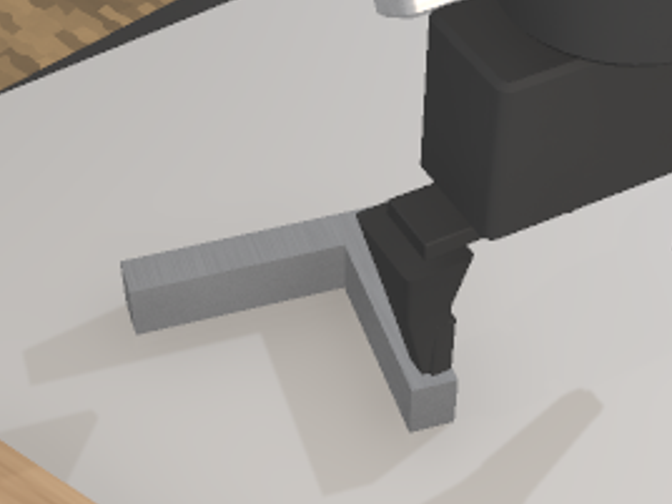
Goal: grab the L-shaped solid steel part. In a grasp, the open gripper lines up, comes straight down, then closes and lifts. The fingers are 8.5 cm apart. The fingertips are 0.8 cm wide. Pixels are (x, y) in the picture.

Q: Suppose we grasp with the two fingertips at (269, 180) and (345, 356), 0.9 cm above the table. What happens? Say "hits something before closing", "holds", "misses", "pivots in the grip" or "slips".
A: holds
